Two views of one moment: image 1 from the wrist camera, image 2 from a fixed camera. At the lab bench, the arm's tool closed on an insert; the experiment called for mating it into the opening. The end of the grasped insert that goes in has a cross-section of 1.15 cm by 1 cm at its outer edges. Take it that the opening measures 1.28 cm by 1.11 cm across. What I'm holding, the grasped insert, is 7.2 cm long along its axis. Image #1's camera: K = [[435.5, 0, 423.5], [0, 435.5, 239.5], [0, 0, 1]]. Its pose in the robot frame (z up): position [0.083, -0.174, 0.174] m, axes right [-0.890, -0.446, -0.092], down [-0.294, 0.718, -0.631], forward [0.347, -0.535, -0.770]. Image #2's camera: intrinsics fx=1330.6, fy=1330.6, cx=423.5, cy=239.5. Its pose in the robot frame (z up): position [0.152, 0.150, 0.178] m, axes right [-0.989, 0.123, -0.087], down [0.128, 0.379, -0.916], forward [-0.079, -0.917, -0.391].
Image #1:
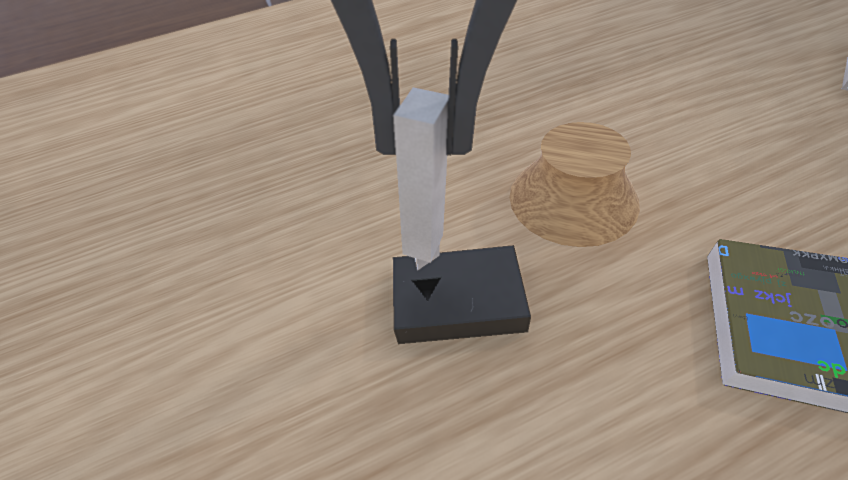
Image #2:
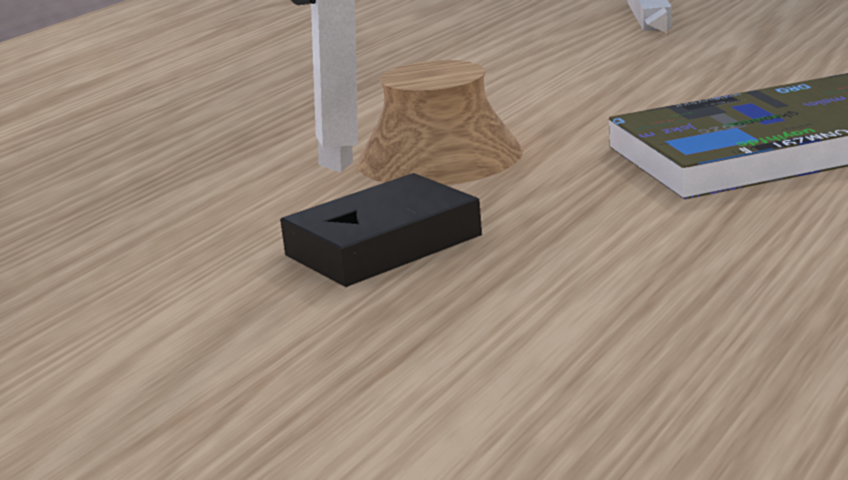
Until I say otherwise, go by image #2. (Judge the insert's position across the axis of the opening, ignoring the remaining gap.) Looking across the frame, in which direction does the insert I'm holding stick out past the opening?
To the left.

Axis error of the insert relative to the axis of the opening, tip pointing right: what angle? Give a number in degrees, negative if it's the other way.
-5

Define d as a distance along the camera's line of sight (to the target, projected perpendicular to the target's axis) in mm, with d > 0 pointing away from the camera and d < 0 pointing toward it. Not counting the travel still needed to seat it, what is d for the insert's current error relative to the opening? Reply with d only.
1.6

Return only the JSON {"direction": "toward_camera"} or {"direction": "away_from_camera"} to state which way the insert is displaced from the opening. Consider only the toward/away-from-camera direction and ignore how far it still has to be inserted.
{"direction": "away_from_camera"}

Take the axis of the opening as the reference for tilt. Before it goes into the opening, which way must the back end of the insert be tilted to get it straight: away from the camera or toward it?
The back end must be tilted 2° toward the camera.

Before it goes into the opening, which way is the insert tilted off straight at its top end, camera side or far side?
Far side

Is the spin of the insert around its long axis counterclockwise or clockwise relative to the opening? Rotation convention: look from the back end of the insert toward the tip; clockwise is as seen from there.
clockwise

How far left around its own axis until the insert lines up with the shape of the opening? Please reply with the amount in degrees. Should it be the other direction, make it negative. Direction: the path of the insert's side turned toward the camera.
-23

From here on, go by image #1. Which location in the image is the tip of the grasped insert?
[423, 258]

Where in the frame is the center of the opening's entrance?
[426, 285]

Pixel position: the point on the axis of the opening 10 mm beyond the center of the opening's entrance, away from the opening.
[424, 272]

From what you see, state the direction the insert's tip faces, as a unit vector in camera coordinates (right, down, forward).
[0.00, 0.63, 0.78]

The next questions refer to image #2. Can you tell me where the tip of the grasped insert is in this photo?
[337, 167]

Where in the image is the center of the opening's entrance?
[345, 218]

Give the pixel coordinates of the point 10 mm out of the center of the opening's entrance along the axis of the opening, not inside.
[342, 190]

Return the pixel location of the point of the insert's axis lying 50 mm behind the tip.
[333, 15]

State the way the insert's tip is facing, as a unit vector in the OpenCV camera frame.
[0.01, 0.94, 0.35]

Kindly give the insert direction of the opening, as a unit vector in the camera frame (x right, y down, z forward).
[0.09, 0.92, 0.39]

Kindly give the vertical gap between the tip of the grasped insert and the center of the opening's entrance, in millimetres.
17.7 mm

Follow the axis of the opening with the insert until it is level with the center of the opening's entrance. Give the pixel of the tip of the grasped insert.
[343, 216]

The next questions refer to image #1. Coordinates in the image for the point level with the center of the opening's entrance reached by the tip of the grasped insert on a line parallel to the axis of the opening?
[426, 282]
